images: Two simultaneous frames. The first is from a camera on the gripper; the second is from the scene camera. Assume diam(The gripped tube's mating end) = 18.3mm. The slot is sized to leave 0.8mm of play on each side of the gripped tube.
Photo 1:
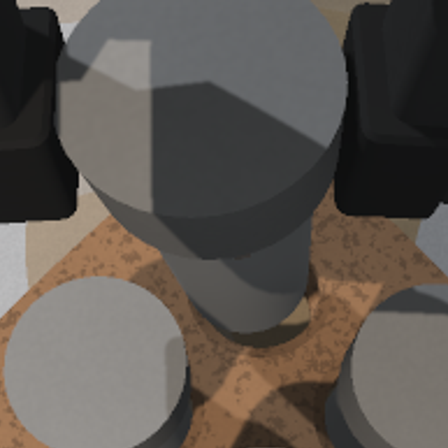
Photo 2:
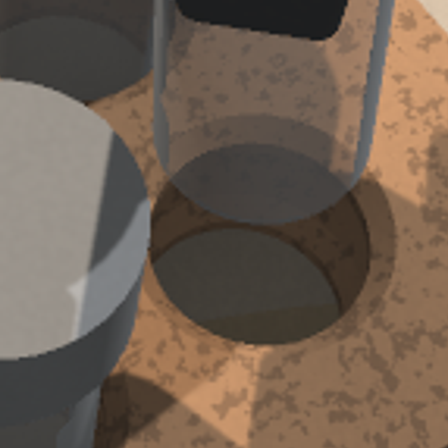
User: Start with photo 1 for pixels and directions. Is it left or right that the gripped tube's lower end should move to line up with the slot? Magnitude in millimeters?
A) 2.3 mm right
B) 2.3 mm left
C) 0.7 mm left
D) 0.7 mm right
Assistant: A
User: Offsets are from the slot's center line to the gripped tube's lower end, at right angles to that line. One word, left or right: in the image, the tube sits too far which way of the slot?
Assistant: left
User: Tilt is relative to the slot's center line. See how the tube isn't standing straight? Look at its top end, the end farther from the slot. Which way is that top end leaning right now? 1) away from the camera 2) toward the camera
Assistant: 2
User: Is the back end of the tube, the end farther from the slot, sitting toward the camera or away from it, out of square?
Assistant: Toward the camera
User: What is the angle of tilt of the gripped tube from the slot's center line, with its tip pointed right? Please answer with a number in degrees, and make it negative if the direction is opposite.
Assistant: 4
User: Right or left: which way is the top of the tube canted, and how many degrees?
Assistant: Left, 4 degrees
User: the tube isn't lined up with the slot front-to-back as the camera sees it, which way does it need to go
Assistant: back, away from the camera
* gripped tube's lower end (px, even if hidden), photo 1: x=246, y=273
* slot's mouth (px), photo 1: x=260, y=286
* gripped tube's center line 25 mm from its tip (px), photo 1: x=234, y=227
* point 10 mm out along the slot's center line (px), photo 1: x=262, y=268
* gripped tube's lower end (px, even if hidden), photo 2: x=261, y=136
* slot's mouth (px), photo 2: x=261, y=233
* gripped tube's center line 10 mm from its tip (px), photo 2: x=267, y=68
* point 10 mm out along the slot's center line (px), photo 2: x=275, y=181
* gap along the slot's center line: 12.7 mm
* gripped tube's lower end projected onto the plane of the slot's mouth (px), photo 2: x=244, y=204
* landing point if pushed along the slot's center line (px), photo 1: x=244, y=297
